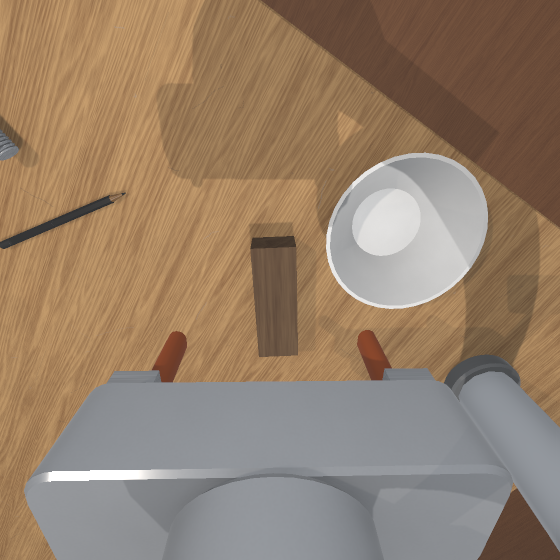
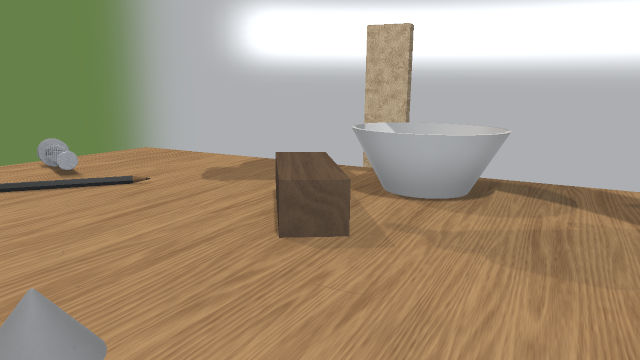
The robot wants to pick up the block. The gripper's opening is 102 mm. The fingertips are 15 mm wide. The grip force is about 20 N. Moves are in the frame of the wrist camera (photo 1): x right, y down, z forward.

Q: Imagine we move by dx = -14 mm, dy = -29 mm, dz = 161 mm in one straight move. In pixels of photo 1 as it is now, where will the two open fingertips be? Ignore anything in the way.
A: [216, 286] and [309, 286]

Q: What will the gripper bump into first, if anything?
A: Nothing

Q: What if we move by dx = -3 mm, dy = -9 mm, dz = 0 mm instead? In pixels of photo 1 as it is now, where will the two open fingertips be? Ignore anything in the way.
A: [181, 325] and [352, 324]

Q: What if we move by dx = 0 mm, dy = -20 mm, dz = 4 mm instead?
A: [188, 307] and [355, 306]
